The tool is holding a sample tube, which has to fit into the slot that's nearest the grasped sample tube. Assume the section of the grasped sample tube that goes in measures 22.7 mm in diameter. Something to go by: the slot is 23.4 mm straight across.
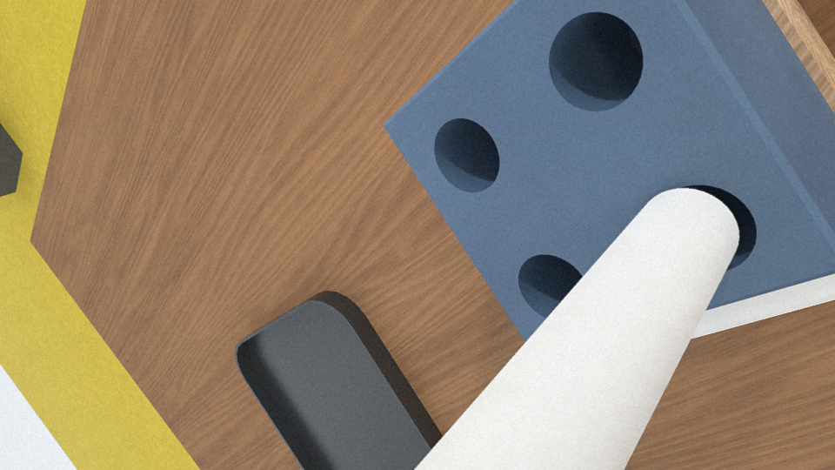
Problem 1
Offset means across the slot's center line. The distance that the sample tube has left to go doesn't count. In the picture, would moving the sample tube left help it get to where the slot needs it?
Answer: No
